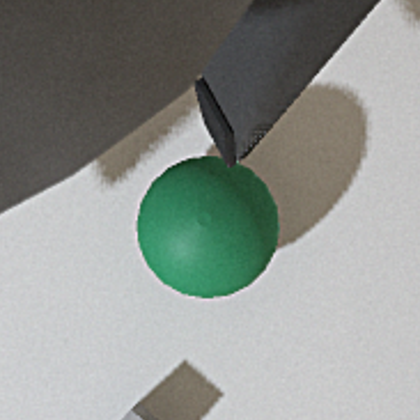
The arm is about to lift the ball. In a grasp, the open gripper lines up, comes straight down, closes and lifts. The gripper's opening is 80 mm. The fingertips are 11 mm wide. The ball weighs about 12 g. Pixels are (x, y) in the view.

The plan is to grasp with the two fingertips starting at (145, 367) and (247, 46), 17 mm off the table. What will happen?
It's held firmly, and lifts cleanly.
